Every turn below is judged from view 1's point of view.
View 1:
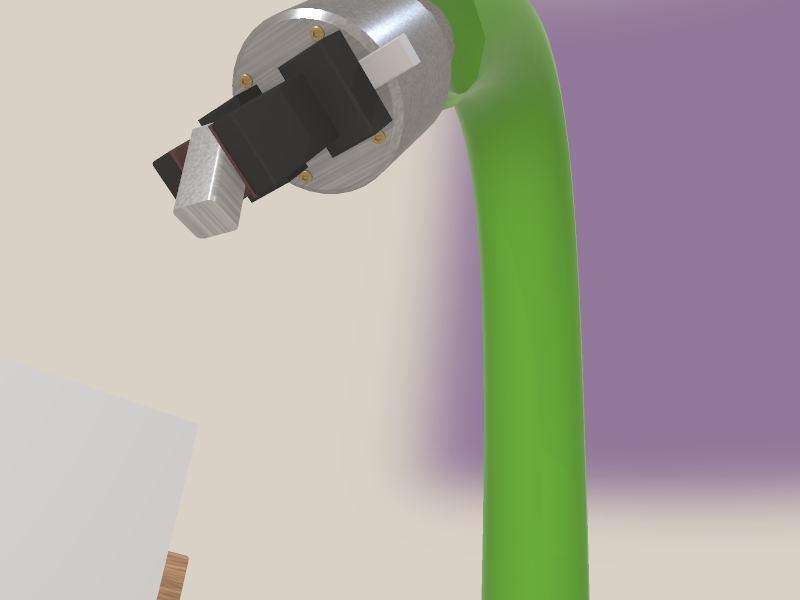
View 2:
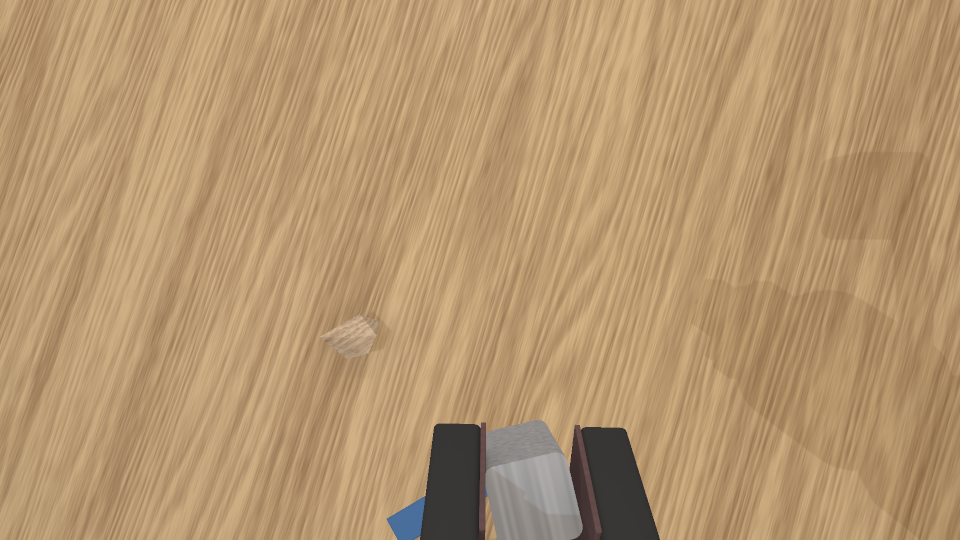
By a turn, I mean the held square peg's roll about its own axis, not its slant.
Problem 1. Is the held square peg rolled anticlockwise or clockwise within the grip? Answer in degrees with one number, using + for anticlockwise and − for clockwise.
-14
